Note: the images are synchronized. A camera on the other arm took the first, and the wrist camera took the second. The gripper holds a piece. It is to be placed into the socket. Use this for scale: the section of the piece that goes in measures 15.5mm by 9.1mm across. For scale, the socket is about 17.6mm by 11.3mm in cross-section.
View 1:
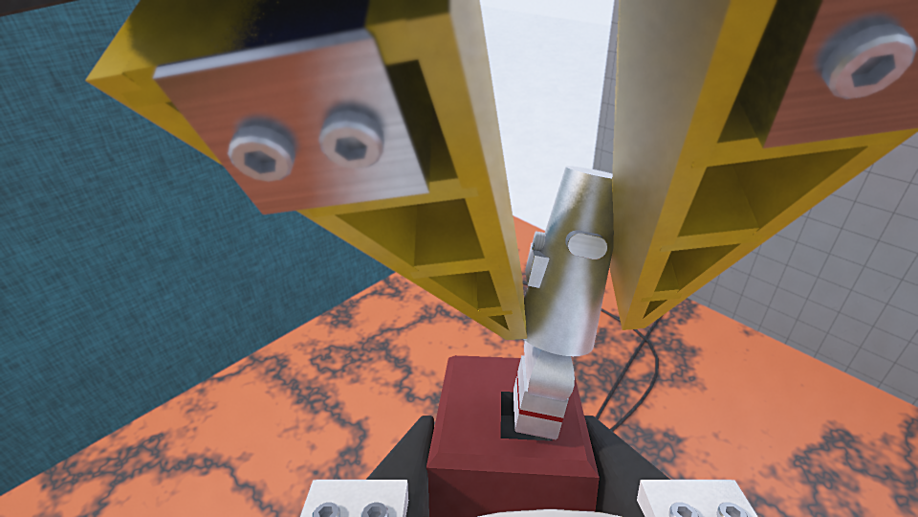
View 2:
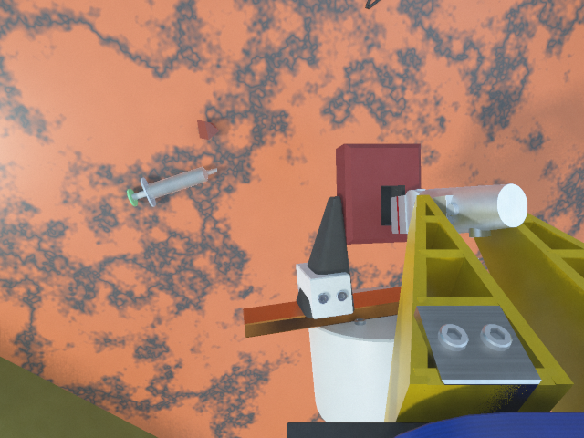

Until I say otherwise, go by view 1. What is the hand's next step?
Swing the piece's rear end 9.6 deg left and 3.9 deg toward the camera, pivoting on its leading end. Move the piece 1.9 mm left and 4.2 mm away from the camera. Then slide it straight in.
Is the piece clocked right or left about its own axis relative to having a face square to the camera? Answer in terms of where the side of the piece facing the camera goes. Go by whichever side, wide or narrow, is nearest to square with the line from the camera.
right
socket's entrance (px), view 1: (524, 414)
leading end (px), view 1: (533, 415)
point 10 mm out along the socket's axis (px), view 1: (526, 377)
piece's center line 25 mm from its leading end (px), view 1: (559, 314)
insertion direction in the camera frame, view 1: [0.00, 0.94, 0.33]
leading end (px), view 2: (399, 215)
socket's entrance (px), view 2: (393, 205)
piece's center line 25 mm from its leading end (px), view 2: (440, 211)
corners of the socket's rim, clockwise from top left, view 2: (380, 185), (405, 185), (405, 225), (381, 226)
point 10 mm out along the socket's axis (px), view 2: (403, 205)
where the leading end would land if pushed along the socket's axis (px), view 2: (396, 215)
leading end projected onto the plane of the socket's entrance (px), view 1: (532, 426)
